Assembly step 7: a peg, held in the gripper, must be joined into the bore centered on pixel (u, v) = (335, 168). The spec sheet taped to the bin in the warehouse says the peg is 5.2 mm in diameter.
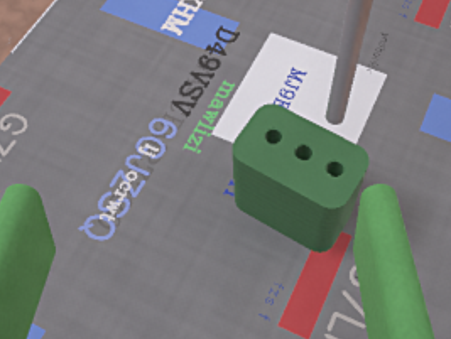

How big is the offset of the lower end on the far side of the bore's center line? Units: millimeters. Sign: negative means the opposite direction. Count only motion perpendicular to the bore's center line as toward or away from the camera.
-6
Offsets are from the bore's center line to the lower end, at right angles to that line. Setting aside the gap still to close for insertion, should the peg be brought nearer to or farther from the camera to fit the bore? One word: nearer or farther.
farther
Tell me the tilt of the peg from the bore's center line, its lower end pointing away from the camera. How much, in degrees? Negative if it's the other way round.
0
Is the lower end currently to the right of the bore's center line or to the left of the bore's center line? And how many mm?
4 mm left
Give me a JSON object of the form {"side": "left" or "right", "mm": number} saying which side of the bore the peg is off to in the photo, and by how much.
{"side": "left", "mm": 4}
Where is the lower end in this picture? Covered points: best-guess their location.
(334, 118)
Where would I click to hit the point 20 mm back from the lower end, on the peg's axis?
(344, 74)
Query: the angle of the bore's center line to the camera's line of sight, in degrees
29
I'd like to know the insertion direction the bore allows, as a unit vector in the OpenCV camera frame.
[-0.01, 0.49, 0.87]
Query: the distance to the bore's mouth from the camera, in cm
20.9 cm
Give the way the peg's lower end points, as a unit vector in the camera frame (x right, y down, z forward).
[-0.01, 0.49, 0.87]
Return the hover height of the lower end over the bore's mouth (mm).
38
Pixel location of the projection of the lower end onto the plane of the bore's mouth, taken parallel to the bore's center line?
(320, 181)
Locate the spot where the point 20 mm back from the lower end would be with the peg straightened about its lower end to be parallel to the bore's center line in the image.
(344, 74)
